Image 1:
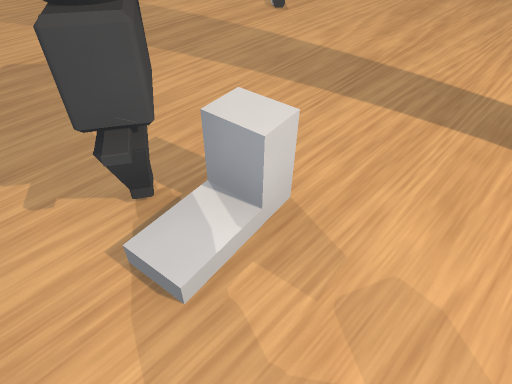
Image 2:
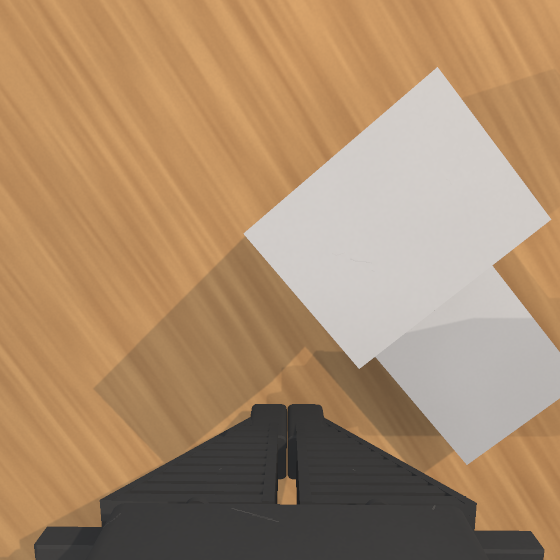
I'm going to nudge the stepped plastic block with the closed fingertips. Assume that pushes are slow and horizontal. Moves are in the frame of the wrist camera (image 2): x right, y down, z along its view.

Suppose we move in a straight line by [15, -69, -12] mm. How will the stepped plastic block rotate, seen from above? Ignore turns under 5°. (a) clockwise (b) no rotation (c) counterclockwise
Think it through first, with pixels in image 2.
The push goes from [287, 422] to [339, 204].
In image 2, it goes mostly up.
The center of mass is at [396, 262]. Projected to the push's height, it's at [381, 253].
The push's line passes left of the center of mass.
Pushing up, left of the center of mass, turns it clockwise.
Answer: a

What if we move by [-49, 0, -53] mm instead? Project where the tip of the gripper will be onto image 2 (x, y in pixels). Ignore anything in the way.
[53, 502]

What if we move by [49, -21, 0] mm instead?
[439, 357]
